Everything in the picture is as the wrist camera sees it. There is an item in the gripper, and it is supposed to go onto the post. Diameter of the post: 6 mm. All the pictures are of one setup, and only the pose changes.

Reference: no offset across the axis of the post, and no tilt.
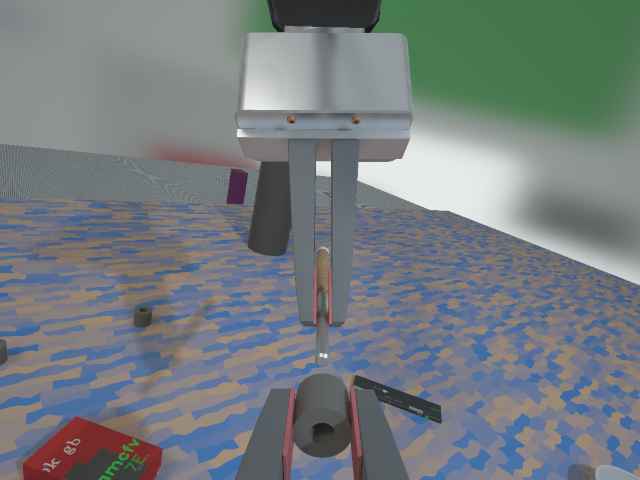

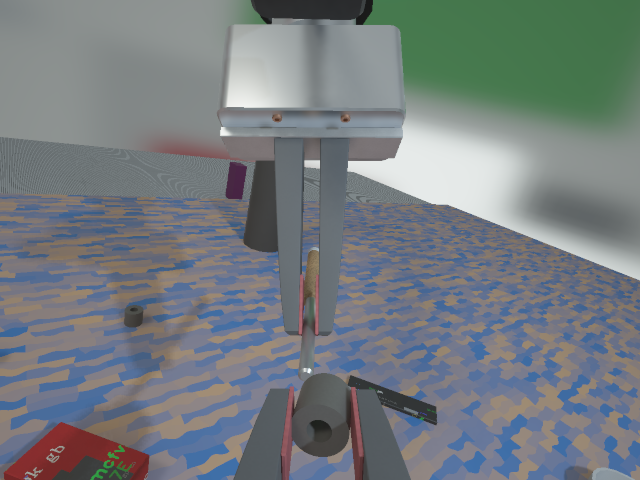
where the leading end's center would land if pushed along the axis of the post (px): (325, 374)

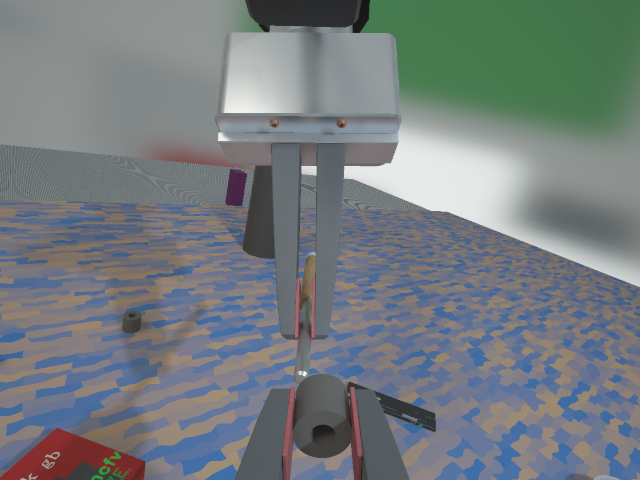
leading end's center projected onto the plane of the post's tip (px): (321, 374)

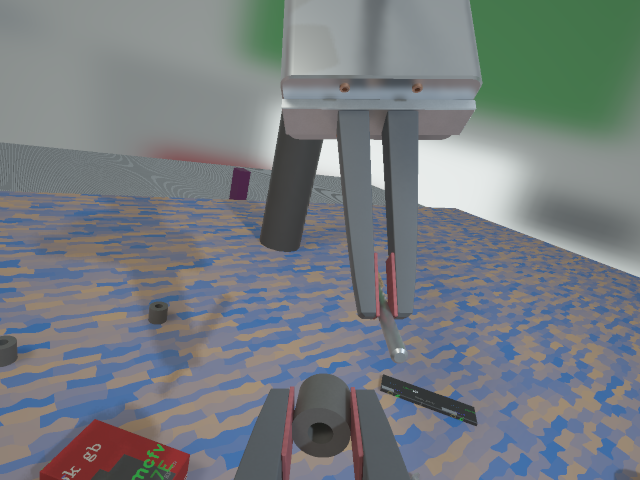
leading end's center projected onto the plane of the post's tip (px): (324, 390)

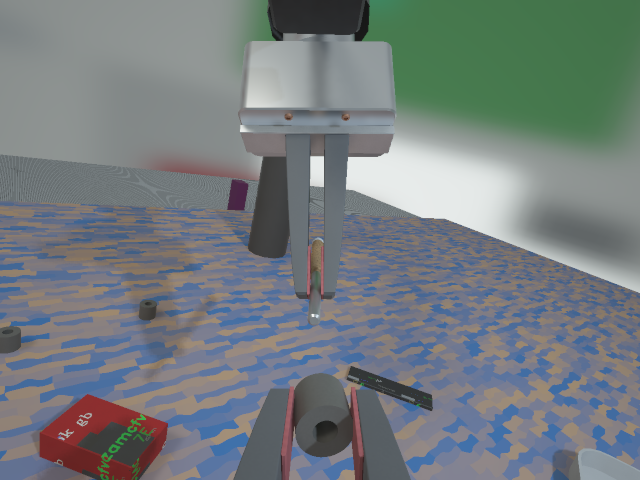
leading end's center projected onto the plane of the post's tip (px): (319, 335)

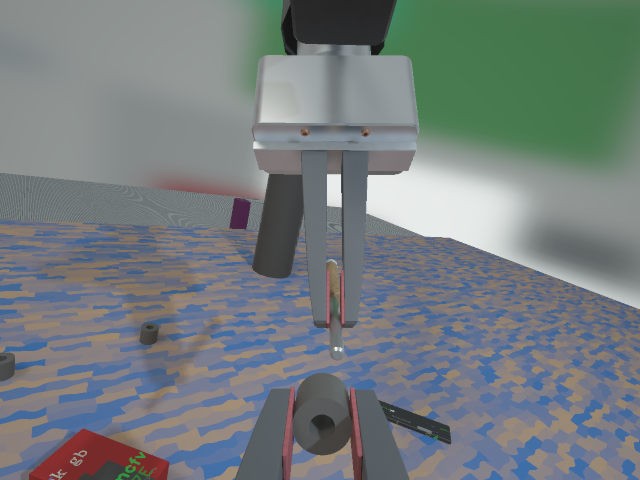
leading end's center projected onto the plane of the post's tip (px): (322, 361)

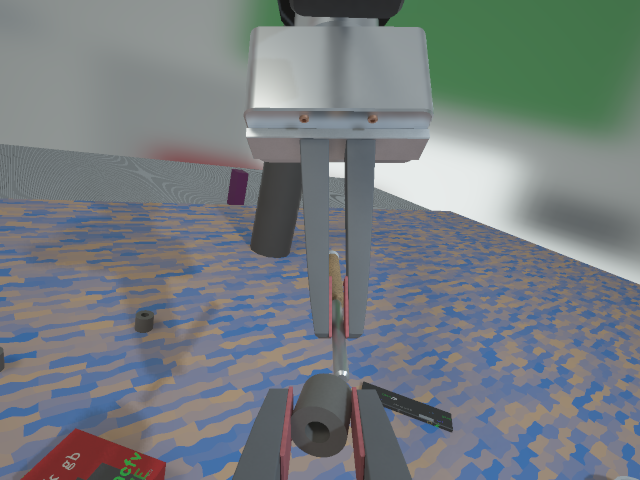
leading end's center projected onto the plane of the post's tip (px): (327, 379)

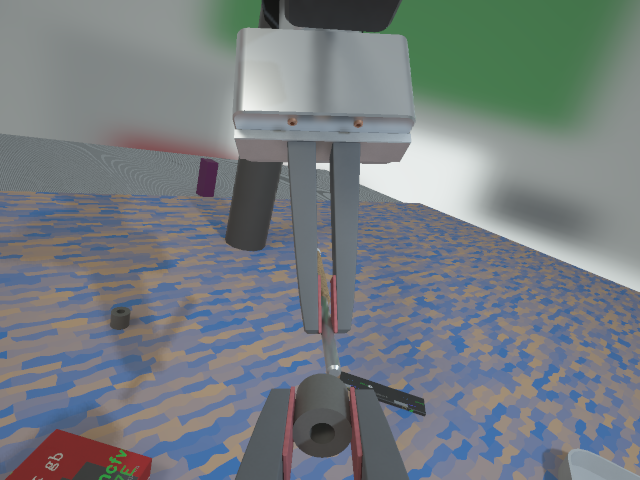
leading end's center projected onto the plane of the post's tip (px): (319, 365)
